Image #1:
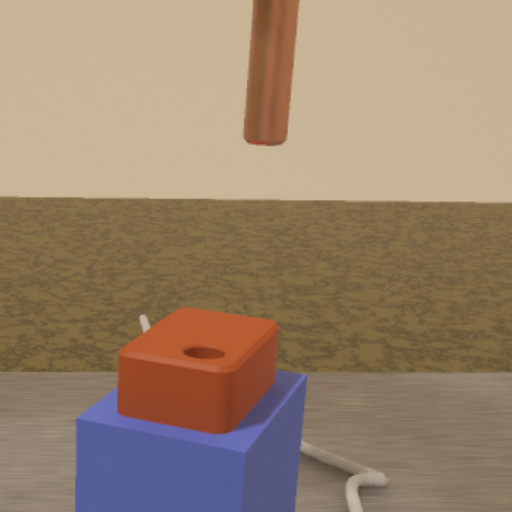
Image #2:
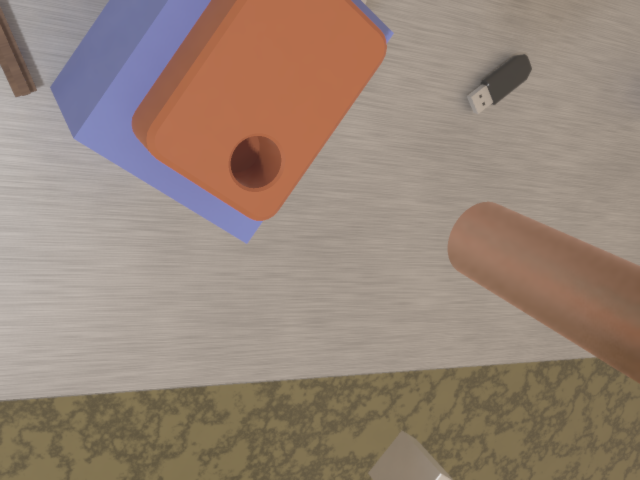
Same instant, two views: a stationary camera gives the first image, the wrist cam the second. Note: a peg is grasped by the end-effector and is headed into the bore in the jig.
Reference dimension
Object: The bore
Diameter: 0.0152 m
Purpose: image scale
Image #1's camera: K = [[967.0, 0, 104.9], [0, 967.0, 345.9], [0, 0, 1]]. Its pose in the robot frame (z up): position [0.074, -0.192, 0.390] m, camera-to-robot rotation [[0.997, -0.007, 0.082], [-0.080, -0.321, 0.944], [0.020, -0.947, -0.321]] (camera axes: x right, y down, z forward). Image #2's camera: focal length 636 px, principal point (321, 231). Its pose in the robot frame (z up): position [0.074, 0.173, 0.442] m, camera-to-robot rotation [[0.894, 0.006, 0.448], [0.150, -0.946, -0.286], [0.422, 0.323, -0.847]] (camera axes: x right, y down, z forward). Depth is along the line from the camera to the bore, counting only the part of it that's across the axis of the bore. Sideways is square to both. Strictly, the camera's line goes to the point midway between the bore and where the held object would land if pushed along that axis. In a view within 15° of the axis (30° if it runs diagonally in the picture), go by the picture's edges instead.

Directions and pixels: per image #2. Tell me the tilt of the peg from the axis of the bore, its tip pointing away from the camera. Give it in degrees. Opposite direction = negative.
-1
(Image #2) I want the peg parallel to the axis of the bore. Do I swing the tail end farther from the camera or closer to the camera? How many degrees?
closer, 1°
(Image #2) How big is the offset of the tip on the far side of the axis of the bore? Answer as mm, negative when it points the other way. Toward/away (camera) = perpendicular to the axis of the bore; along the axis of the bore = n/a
14.4
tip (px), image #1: (264, 143)
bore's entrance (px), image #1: (204, 351)
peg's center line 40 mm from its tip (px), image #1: (274, 21)
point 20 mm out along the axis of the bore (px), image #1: (207, 298)
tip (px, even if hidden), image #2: (474, 236)
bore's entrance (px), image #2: (257, 163)
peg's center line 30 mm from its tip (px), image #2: (596, 300)
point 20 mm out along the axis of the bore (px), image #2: (283, 181)
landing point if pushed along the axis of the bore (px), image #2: (315, 152)
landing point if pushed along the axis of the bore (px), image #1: (249, 347)
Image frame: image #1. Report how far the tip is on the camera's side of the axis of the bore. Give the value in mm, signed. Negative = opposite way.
-7.8
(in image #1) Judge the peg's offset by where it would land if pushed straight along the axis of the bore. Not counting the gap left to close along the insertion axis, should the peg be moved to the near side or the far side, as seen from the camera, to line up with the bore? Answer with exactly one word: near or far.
near
